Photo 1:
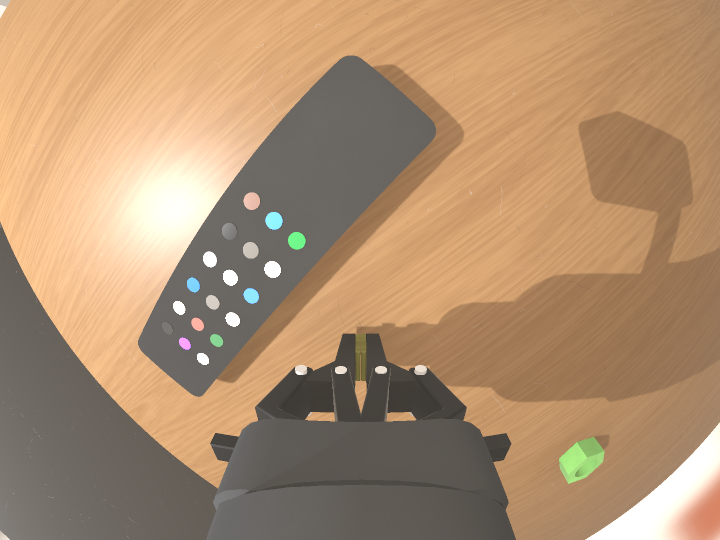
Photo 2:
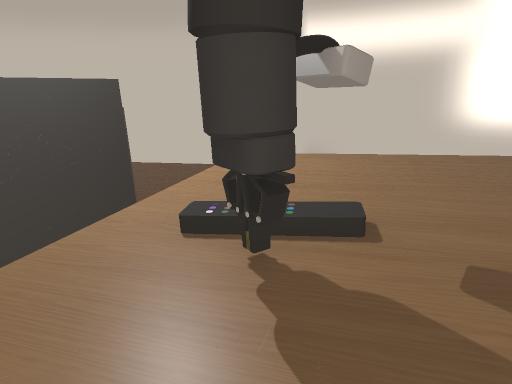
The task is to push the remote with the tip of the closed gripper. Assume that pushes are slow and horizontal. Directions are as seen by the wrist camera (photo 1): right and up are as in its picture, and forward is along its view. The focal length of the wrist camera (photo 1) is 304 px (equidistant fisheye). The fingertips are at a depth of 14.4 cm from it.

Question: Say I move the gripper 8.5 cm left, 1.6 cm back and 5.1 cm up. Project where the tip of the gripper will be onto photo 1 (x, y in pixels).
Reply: (182, 242)

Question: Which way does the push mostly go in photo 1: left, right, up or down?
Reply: left

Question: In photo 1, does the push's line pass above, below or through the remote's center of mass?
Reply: Below it

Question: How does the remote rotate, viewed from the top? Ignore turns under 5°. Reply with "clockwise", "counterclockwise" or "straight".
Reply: clockwise

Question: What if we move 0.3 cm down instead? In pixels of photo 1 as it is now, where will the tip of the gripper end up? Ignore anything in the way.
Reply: (360, 353)

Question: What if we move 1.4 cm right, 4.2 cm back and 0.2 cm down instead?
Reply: (400, 382)
